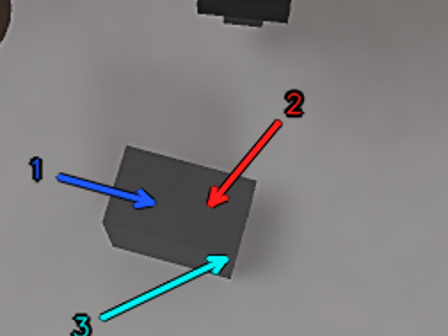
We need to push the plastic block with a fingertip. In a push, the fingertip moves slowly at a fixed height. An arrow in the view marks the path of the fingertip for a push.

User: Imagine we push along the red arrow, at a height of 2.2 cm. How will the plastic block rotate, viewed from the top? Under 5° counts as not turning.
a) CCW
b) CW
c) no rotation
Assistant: b
